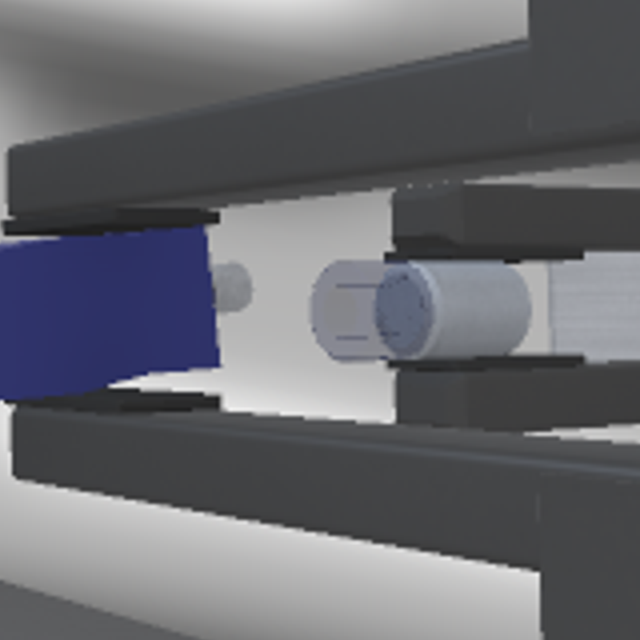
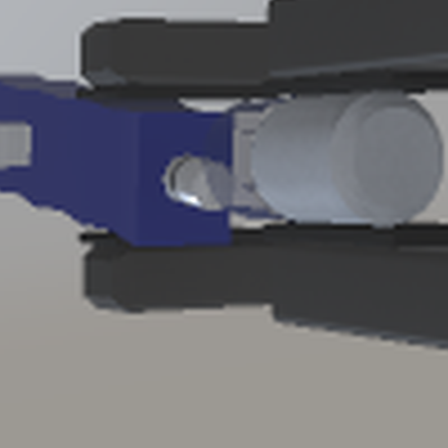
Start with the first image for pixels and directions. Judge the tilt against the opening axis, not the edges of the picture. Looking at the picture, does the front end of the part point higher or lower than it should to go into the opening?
higher
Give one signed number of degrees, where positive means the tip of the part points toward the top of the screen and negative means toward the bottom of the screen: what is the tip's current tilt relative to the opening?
6
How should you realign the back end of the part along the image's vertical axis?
Tilt it up
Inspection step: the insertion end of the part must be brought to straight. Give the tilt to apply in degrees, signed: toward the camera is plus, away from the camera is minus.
2°
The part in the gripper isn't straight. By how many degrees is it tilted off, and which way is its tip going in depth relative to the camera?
2°, tip away from the camera
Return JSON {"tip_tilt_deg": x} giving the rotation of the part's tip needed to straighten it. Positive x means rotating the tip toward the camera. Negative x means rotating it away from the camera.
{"tip_tilt_deg": 2}
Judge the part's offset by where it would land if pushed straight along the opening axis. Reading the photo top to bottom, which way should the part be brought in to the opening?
Toward the bottom
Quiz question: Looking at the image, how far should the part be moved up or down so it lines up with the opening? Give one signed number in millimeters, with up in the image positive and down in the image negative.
-2.7 mm
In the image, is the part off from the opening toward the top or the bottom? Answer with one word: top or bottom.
top
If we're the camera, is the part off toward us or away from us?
toward us
